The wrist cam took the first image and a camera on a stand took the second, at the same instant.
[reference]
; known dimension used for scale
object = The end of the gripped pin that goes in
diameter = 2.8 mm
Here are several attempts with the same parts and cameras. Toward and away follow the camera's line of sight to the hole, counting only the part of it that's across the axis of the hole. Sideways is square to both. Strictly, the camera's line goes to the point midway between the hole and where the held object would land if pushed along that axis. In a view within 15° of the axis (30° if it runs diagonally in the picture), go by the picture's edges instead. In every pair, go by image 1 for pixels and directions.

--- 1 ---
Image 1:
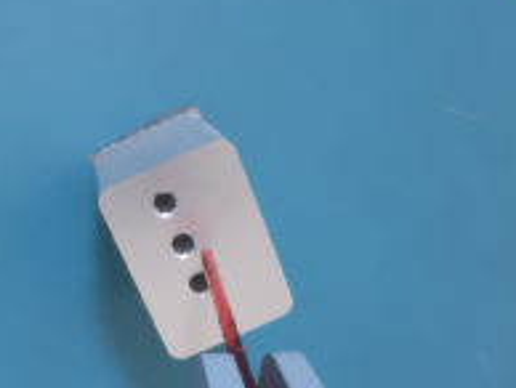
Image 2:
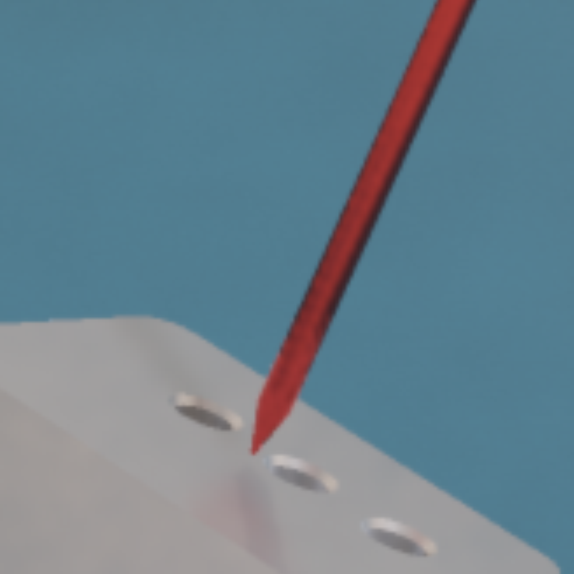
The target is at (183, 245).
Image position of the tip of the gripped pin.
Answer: (204, 248)
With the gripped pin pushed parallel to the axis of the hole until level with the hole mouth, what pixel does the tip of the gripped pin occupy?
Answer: (203, 246)

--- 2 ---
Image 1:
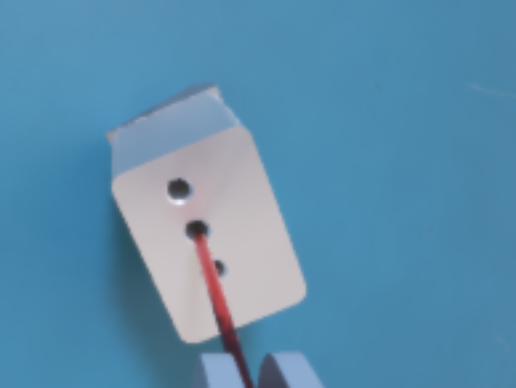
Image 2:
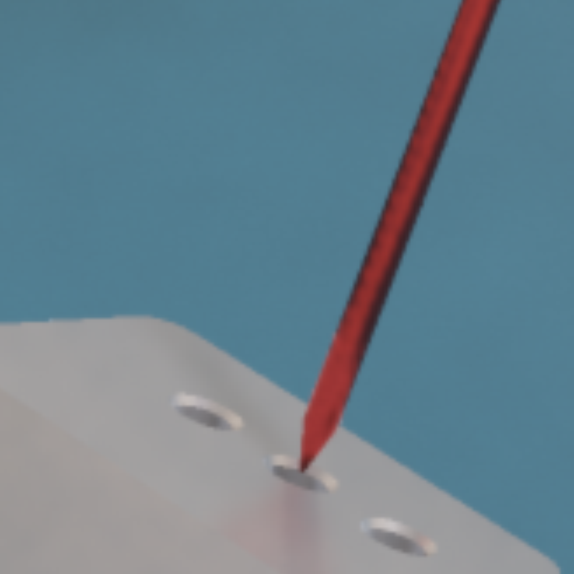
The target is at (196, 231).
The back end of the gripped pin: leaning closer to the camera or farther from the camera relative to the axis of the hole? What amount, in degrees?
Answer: 0 degrees
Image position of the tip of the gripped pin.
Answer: (197, 232)
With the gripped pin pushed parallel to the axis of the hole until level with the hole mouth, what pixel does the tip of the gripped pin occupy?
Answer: (196, 231)

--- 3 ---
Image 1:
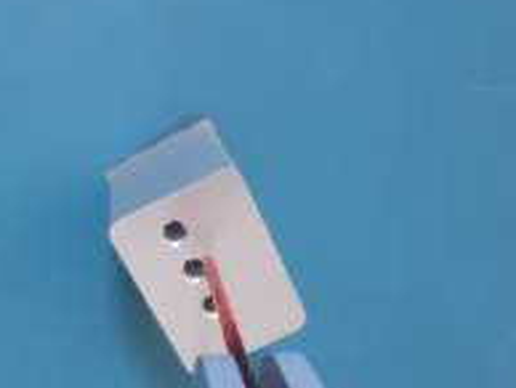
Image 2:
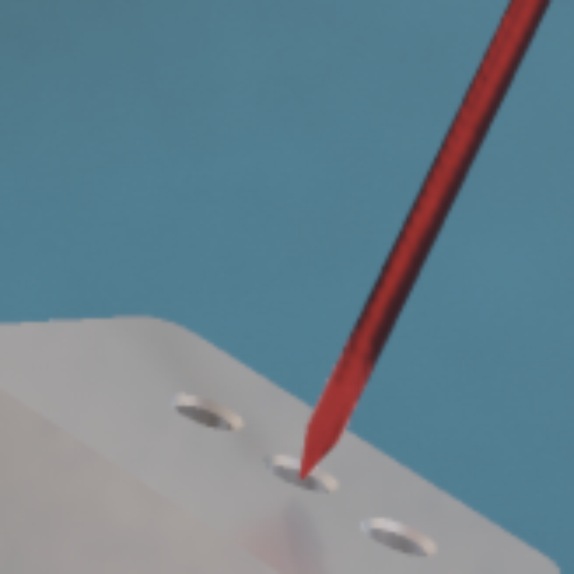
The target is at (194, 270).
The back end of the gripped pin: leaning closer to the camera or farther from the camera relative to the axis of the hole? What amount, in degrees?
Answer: 6 degrees closer
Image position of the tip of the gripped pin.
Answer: (206, 254)
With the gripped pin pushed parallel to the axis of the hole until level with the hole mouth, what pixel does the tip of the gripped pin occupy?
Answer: (205, 252)

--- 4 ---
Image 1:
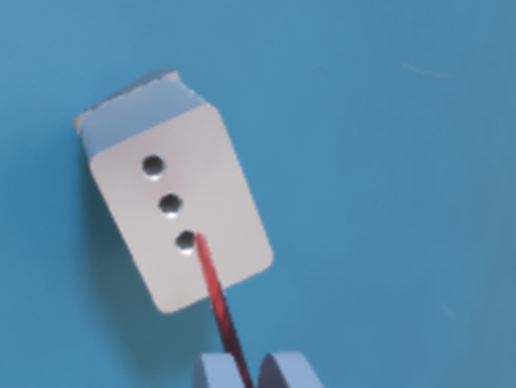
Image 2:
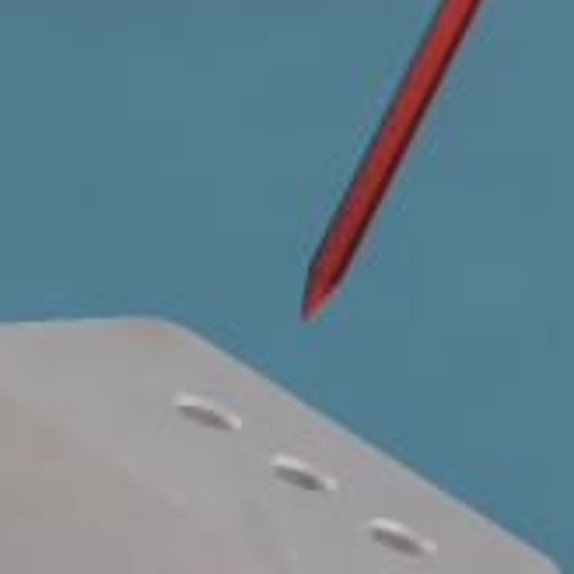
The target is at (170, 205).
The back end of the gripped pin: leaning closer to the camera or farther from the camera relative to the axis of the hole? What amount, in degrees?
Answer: 4 degrees closer
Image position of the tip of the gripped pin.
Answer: (197, 232)
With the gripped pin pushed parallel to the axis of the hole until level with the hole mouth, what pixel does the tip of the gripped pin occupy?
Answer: (185, 213)
